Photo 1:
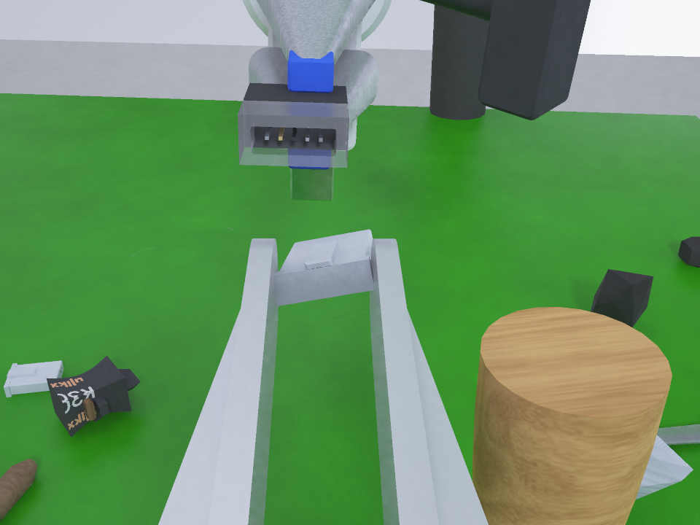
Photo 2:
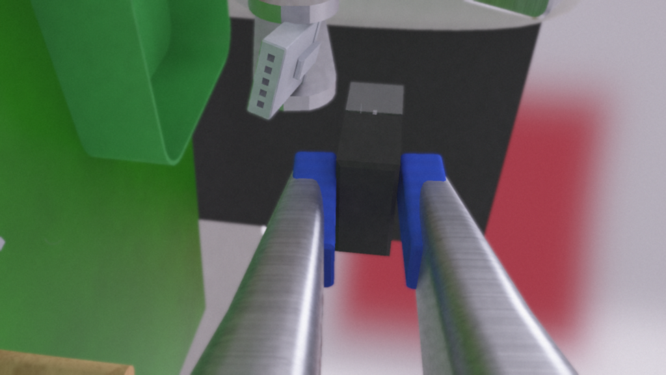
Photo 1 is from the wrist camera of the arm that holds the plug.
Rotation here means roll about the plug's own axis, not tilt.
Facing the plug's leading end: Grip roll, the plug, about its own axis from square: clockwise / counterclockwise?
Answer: Clockwise
